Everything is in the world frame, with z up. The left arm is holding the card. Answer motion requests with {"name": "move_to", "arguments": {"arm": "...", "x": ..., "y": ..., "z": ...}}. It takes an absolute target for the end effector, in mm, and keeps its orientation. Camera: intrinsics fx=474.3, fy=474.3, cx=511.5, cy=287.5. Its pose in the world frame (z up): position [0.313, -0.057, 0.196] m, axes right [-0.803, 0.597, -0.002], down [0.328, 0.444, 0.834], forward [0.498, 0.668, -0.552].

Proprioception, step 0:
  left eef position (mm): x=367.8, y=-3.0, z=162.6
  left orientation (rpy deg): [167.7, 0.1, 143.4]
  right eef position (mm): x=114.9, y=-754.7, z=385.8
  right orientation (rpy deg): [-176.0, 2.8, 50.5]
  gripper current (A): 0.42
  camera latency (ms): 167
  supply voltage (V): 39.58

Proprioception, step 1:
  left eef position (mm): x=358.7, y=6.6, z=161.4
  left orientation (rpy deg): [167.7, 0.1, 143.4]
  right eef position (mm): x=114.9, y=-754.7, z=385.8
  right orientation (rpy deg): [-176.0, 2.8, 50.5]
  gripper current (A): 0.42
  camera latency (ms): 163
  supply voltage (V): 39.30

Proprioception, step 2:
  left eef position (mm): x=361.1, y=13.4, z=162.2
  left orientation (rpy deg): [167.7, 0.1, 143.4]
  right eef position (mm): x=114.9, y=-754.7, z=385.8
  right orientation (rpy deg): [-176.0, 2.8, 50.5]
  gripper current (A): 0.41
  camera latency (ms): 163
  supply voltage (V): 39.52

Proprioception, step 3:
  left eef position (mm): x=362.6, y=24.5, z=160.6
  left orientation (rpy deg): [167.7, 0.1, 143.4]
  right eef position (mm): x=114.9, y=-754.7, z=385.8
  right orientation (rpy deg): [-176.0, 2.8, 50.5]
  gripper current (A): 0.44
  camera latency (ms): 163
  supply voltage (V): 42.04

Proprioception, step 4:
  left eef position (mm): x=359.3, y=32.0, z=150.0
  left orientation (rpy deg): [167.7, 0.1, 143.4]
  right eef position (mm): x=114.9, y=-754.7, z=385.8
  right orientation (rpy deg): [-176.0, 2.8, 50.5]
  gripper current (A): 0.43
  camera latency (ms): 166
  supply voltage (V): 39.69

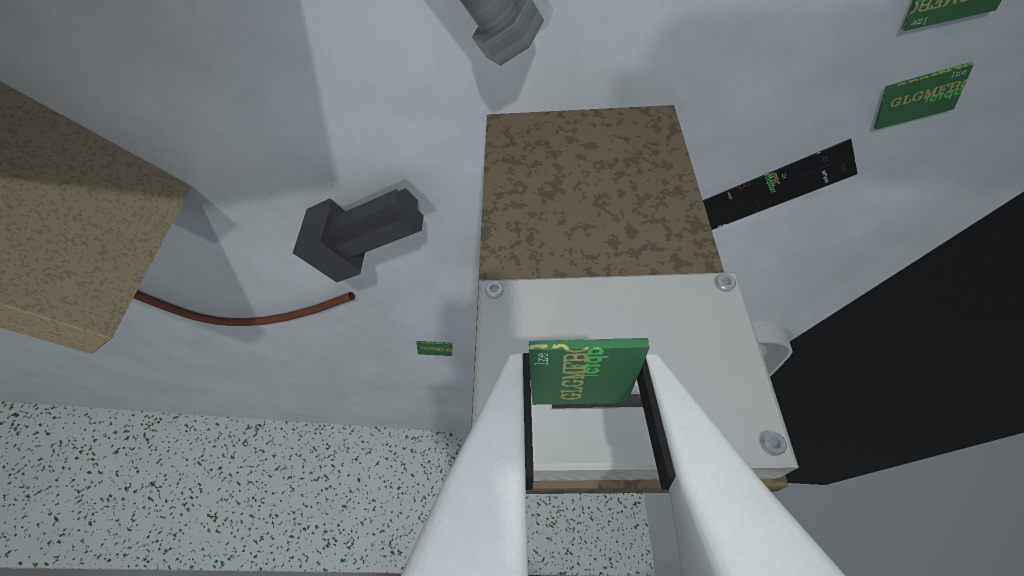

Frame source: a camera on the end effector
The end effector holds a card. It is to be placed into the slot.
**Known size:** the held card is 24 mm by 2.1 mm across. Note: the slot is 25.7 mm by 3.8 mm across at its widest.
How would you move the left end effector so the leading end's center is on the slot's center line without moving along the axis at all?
{"name": "move_to", "arguments": {"arm": "left", "x": 354.2, "y": 35.4, "z": 146.0}}

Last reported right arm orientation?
[-176.0, 2.8, 50.5]
